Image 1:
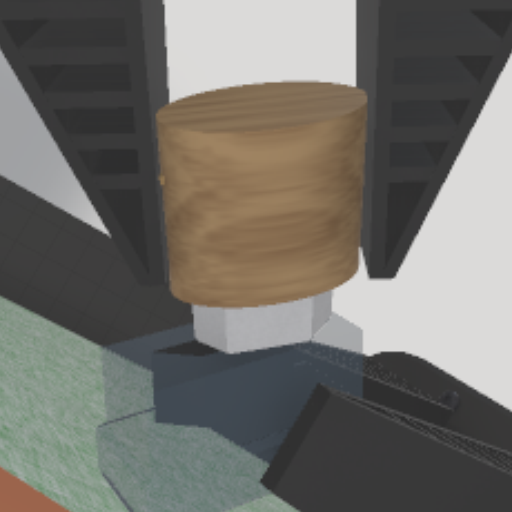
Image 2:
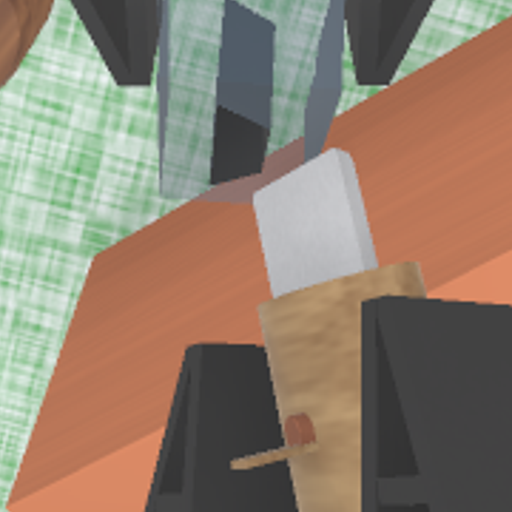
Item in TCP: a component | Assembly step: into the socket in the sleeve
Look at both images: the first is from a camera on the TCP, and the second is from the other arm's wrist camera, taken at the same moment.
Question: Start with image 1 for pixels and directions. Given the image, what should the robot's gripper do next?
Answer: Tilt the component's back end 17.1° away from the camera, pivoting on its tip. Turn it 18.5° counterclockwise, as seen from its back end. Shift the component 5.3 mm left and 5.6 mm away from the camera. Then push it straight in.
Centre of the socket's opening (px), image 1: [233, 338]
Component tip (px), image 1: [267, 339]
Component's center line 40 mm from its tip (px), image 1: [264, 113]
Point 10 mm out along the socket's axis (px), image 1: [231, 280]
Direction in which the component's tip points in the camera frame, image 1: [0.00, 0.84, 0.54]
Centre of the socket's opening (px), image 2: [239, 150]
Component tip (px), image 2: [307, 169]
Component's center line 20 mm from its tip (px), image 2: [349, 359]
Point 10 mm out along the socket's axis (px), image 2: [234, 239]
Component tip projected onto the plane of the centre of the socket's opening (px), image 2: [307, 149]
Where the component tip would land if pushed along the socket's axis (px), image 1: [267, 352]
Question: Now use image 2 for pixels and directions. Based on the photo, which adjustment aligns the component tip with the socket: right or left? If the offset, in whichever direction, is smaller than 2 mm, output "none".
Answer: Left
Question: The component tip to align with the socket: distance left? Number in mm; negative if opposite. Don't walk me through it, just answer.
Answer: +7.5
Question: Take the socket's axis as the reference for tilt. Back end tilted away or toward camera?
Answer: away
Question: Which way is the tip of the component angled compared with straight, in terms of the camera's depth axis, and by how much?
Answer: Toward the camera, 9.2°
